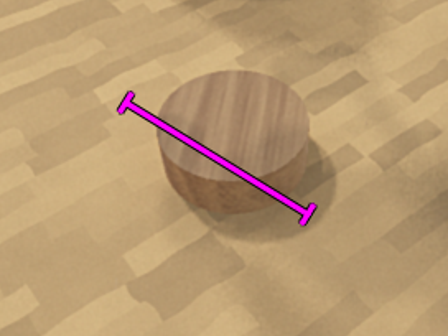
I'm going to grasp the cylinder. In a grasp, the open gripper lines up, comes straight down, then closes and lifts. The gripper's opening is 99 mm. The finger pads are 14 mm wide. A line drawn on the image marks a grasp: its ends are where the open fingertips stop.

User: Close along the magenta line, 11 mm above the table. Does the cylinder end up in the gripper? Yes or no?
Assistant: Yes
